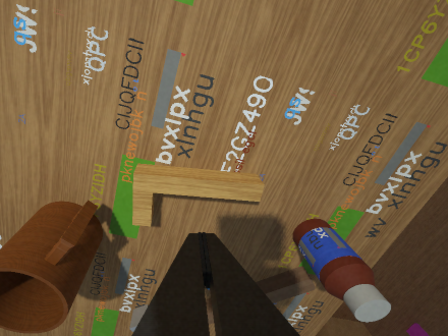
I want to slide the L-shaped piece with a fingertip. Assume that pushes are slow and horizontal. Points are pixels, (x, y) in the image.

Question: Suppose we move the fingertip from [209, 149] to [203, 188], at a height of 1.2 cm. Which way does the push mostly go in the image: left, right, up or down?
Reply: down

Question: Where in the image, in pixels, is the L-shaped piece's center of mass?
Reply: [183, 187]

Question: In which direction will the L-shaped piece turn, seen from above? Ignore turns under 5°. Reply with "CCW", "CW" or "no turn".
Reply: CW
